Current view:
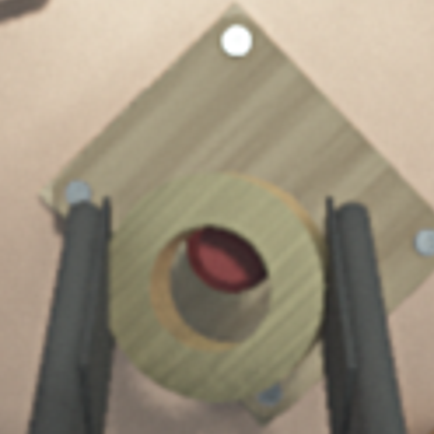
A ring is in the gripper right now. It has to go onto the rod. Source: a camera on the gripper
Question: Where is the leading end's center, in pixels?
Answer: [226, 283]
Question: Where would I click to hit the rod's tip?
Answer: [233, 246]
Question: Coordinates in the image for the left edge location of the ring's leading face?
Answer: [124, 280]
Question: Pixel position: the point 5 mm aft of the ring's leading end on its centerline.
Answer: [216, 286]
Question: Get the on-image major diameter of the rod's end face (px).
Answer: 70
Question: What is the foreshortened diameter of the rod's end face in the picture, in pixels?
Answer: 69
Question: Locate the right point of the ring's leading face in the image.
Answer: [334, 285]
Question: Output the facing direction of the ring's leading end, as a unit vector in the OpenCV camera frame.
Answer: [0.30, -0.05, 0.95]
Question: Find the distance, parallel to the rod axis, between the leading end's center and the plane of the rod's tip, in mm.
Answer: Can't tell exactly from nearly end-on: about 0 to 17 mm. A look from the side would settle it.
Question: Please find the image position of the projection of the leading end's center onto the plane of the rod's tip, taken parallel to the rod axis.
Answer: [226, 280]
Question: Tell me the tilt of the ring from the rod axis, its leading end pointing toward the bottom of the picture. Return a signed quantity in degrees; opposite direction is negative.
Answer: -1
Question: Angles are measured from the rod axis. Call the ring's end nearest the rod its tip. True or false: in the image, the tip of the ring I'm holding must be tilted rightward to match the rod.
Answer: False
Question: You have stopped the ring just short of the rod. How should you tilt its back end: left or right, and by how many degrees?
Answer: Right, 16°
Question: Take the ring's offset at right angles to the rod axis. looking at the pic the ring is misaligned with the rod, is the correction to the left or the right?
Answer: to the right
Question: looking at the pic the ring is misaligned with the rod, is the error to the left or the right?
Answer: to the left
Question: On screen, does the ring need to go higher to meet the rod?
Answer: Yes
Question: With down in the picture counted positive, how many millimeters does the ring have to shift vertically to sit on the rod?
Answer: -5 mm
